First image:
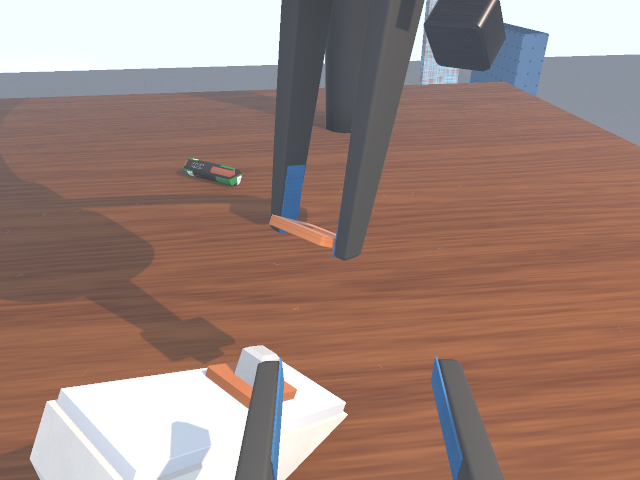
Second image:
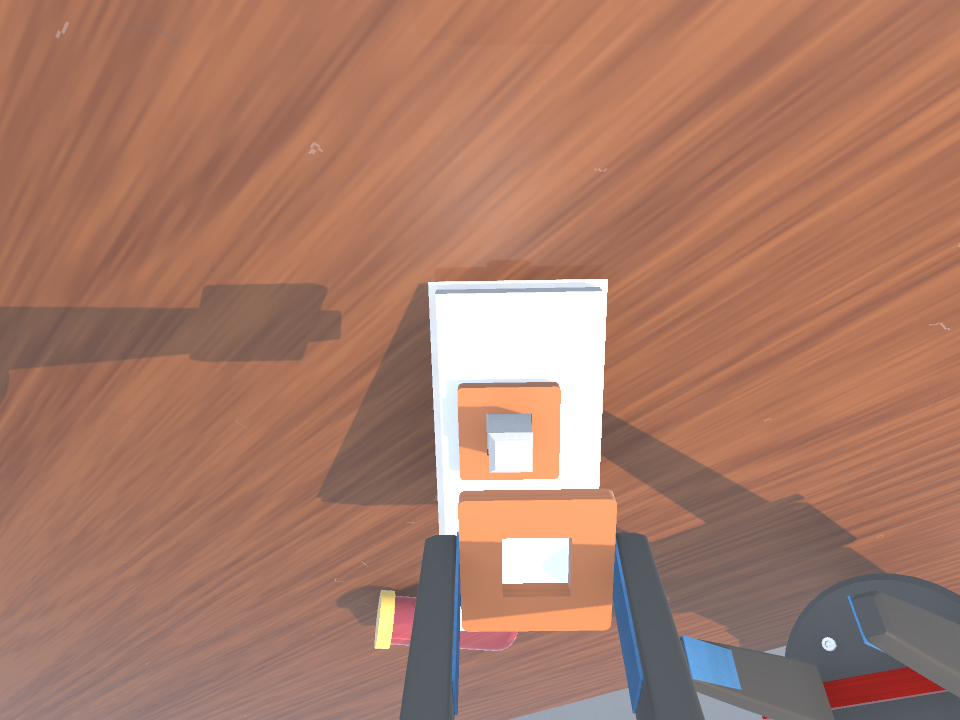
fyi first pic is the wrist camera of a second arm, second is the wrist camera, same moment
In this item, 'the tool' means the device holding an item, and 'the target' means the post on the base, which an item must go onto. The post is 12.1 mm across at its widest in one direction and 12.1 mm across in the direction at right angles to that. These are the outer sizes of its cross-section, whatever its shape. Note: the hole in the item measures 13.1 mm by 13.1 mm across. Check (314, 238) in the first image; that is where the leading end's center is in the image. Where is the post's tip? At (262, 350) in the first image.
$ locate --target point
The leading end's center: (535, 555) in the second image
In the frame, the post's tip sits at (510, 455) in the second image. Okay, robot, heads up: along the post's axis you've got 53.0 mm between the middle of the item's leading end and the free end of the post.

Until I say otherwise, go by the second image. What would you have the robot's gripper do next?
Shift the item 3.4 mm to the left and 4.6 mm further from the camera. Then slide it straight on.
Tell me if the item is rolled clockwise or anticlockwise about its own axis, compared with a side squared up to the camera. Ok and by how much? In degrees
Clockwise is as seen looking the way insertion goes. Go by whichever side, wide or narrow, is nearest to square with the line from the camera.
6 deg clockwise
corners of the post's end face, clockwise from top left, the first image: (249, 346), (262, 345), (276, 353), (263, 355)
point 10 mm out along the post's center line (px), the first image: (270, 328)
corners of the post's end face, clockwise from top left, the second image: (494, 441), (526, 441), (526, 469), (495, 469)
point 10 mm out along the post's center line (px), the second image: (512, 473)
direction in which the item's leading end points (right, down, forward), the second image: [0.01, -0.32, 0.95]
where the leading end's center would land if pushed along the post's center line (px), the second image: (522, 439)
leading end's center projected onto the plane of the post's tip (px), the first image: (274, 352)
